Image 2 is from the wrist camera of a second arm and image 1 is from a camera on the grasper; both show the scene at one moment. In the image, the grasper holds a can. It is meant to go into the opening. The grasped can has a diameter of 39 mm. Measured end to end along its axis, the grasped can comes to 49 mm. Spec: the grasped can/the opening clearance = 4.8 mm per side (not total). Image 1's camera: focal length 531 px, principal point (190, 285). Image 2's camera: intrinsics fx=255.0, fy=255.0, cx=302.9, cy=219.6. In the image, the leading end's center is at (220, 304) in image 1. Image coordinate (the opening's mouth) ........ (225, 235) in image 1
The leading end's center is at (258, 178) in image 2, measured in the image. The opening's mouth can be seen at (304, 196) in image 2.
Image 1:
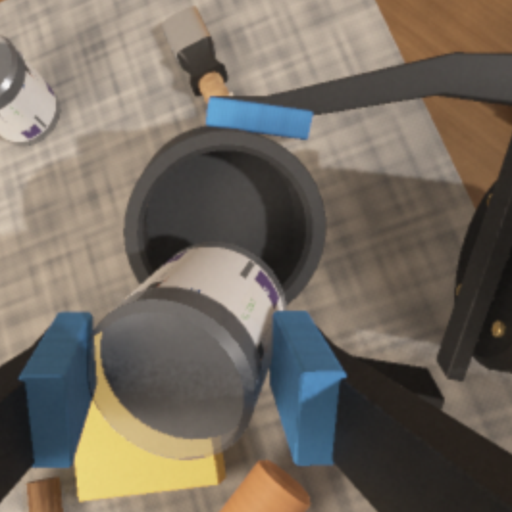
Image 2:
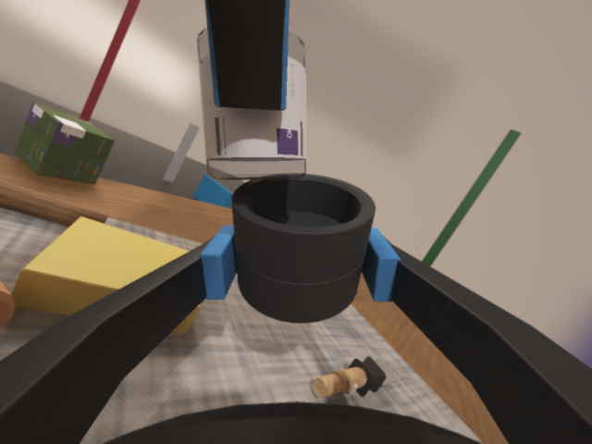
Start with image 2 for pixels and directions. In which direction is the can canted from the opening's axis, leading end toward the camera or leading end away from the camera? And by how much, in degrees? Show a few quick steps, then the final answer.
If it were straight, the can would be seen about 70° from end-on
It's seen about 88° from end-on
Its tail end leans 88 - 70 = 18° away from the camera, so its leading end points toward the camera
Answer: toward, 18 degrees
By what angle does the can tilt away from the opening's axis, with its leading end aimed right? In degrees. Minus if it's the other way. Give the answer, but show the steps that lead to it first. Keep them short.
Leading end at (258, 178)
20 mm back along its center line: (256, 126)
If it were straight, that would be at (257, 126)
The difference has a component of 2.9 px left
At about 2.67 px/mm, that's 2.9 / 2.67 = 1.1 mm
Its tail end leans asin(1.1 / 20) = 3° that way, so its leading end points right
Answer: 3
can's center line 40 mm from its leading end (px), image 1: (176, 368)
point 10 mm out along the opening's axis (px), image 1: (227, 243)
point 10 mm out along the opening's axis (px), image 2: (306, 173)
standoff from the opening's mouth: 7.0 mm
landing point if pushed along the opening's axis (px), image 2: (258, 194)
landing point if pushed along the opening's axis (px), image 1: (218, 296)
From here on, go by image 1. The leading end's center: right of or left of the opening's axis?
left
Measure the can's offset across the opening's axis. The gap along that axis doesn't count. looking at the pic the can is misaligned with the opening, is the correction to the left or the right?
to the right
